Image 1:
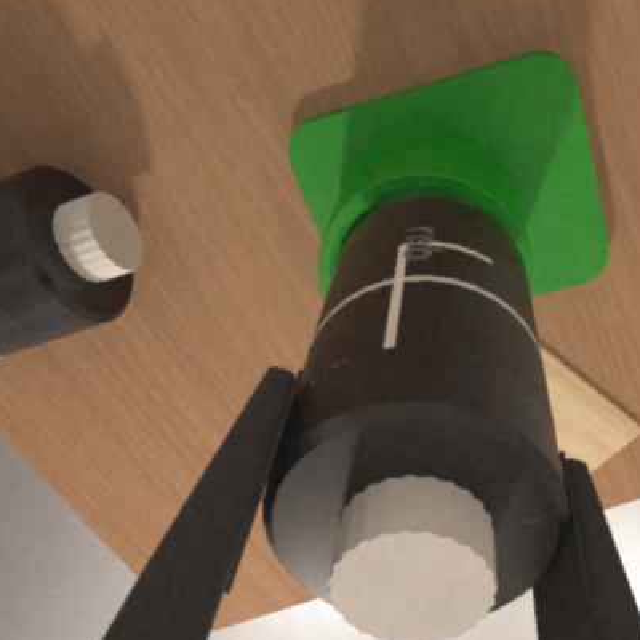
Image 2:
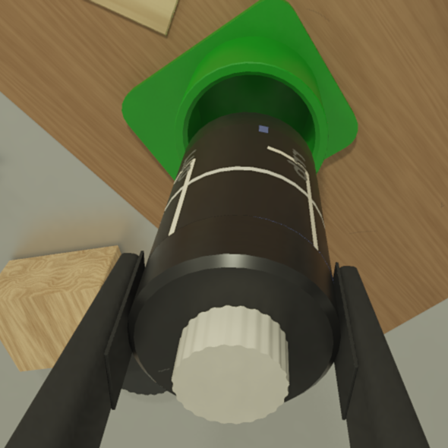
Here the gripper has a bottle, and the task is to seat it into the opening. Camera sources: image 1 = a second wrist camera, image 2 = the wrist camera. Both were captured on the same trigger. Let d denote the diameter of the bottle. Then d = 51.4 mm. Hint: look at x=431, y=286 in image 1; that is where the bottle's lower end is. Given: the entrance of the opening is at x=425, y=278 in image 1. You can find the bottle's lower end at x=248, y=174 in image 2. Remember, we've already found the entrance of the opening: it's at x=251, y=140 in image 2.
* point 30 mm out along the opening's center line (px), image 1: x=421, y=329
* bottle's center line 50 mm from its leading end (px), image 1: x=425, y=393
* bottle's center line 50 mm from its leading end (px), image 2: x=242, y=248
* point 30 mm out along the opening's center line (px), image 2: x=249, y=173
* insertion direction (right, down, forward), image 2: [-0.01, -0.54, 0.84]
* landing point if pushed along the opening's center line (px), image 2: x=250, y=154
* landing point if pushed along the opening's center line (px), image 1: x=433, y=259

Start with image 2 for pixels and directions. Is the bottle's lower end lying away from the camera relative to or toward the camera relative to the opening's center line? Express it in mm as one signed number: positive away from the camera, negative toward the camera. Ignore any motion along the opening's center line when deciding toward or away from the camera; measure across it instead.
6.6

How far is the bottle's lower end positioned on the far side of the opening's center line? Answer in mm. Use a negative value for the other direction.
6.6

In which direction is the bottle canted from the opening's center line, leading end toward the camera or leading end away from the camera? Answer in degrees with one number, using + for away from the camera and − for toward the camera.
0

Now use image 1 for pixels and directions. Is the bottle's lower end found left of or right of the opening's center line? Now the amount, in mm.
right, 1.9 mm

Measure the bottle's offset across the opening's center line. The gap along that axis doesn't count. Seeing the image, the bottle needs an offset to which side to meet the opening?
The left
